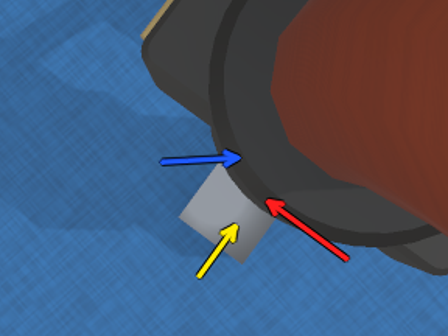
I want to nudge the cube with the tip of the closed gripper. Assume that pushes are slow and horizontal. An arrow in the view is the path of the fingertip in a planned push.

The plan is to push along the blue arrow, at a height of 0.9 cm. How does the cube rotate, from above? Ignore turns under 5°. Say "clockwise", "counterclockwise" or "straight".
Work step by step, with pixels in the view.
The push goes from (162, 162) to (237, 157).
In the view, it goes mostly right.
The center of mass is at (232, 207).
The push's line passes above the center of mass.
Pushing right, above the center of mass, turns it clockwise.
Answer: clockwise
